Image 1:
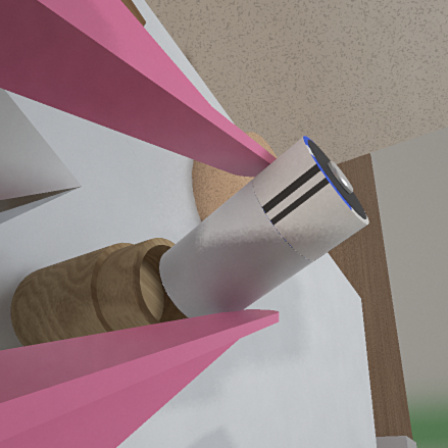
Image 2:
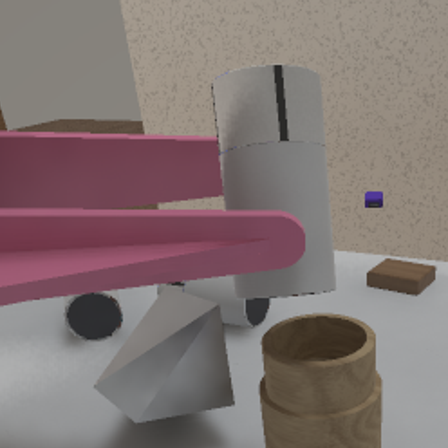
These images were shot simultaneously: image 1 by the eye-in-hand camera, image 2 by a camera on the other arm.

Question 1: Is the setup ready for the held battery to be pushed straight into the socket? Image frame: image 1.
No. Swing the held battery's back end 20 degrees toward the bottom of the picture, pivoting on its tip. Shift the held battery 2.6 mm toward the top of the picture and 8.3 mm further from the camera. Then push it straight in.
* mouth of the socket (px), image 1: [169, 285]
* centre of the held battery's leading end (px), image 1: [194, 288]
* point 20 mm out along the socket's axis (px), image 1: [222, 272]
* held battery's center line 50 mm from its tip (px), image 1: [338, 179]
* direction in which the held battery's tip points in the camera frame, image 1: [-0.75, 0.54, 0.38]
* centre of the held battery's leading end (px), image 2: [286, 294]
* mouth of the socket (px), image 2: [318, 337]
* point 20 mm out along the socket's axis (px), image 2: [315, 268]
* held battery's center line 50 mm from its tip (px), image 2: [266, 81]
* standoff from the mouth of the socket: 14.8 mm
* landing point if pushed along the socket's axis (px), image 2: [290, 345]
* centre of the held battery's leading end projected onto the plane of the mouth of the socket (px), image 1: [154, 297]
